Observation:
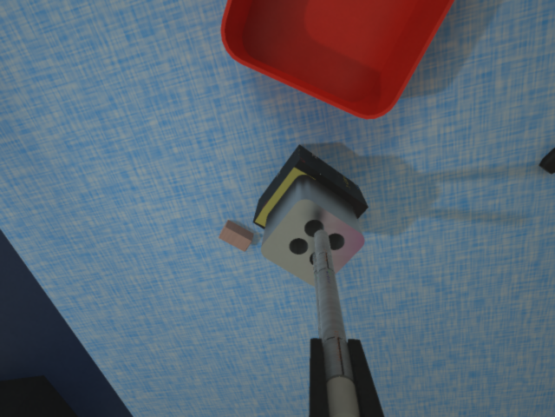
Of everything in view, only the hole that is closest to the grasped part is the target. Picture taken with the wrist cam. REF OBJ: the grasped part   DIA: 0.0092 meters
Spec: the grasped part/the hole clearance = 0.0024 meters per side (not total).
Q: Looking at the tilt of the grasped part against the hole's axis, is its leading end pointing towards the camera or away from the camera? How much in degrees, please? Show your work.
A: If it were straight, the grasped part would be seen about 30° from end-on
It's seen about 24° from end-on
Its rear end leans 30 - 24 = 6° towards the camera, so its leading end points away from the camera
So: 6 degrees away
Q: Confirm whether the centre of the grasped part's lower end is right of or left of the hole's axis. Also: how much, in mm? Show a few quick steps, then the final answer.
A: Leading end at [320, 228], hole at [314, 228]
Gap along the axis ≈ 3.7 mm
Pushed straight in, it lands at [320, 226]
Its miss has a component of 6.0 px right
Scale that way ≈ 1.44 px/mm
Offset = 6.0 / 1.44 = 4.2 mm
So: 4.2 mm right
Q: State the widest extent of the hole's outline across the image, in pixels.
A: 20
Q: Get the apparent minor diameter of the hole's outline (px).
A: 17
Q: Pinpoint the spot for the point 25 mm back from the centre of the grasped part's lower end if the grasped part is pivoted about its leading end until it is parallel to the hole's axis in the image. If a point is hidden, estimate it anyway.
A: [323, 249]
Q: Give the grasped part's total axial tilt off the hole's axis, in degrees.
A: 6
